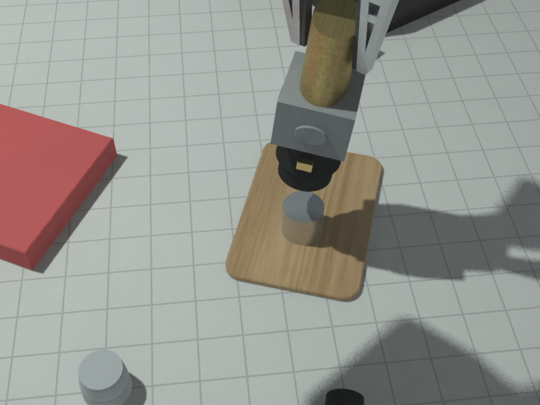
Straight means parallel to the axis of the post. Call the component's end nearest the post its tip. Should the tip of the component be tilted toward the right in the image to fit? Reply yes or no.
yes

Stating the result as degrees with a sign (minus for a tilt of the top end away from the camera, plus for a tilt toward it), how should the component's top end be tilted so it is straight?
+3°

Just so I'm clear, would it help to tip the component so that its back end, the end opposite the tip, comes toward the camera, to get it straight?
Yes
